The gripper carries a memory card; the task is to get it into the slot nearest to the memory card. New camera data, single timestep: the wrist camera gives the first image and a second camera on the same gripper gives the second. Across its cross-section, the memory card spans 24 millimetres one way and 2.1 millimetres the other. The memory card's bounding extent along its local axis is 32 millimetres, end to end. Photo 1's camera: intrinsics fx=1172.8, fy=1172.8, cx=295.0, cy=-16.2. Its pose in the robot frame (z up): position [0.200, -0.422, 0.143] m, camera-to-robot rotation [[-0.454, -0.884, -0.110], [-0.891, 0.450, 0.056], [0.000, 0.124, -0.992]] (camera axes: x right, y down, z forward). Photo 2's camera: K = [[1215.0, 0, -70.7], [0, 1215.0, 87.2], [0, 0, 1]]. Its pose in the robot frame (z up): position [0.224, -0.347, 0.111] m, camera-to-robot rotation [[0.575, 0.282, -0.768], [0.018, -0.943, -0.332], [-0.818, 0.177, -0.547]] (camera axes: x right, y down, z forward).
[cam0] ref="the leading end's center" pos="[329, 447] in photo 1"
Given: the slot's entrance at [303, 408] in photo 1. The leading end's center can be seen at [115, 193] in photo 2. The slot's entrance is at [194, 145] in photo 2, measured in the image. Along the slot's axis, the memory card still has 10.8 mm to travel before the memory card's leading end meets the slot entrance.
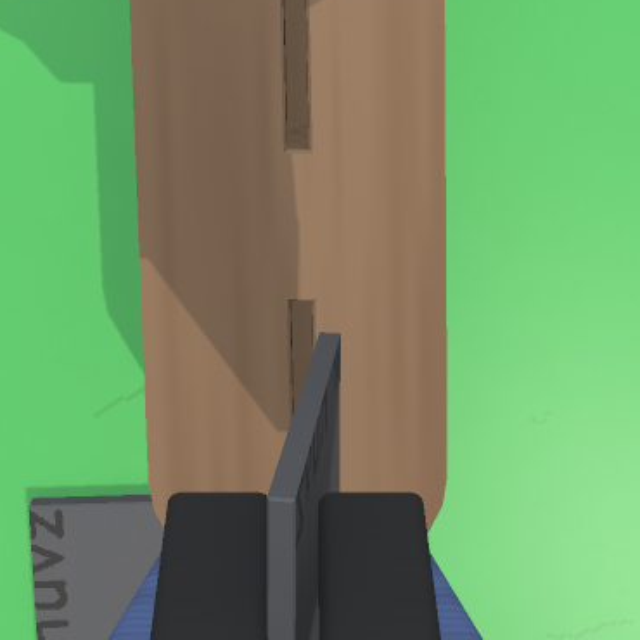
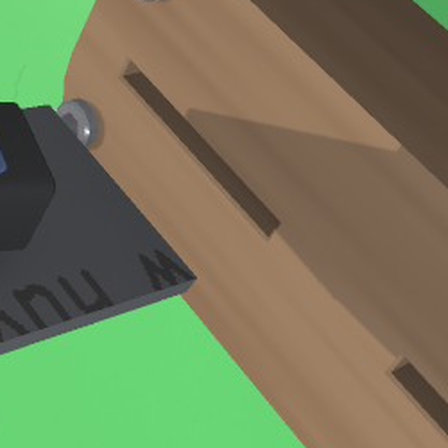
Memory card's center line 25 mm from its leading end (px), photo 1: [294, 597]
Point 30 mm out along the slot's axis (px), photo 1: [305, 579]
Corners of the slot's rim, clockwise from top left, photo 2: [128, 60], [277, 222], [266, 238], [120, 76]
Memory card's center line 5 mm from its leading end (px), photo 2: [82, 201]
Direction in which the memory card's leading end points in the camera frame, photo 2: [0.75, -0.10, 0.65]
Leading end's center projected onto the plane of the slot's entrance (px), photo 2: [191, 170]
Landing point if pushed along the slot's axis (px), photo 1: [326, 397]
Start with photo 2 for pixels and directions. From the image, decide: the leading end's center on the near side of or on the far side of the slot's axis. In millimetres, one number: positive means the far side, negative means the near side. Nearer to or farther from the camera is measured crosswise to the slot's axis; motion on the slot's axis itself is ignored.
1.5
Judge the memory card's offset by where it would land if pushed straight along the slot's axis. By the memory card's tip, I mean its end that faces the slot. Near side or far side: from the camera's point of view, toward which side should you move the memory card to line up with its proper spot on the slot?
Near side
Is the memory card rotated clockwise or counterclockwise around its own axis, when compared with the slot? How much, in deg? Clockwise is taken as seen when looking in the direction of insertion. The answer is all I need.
Clockwise, 1.2°
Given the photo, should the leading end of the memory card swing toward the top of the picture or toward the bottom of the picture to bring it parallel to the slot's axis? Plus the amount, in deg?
Up, 2.5°
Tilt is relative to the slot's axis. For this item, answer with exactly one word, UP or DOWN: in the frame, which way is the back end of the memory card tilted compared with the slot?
UP
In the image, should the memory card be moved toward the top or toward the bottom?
Top
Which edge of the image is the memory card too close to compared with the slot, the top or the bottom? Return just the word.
bottom
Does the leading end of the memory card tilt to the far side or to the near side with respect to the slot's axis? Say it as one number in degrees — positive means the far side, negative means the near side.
8.0
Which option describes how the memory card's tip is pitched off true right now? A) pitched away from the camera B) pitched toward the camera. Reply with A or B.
A
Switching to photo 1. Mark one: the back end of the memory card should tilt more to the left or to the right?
right
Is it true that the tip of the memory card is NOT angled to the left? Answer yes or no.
yes
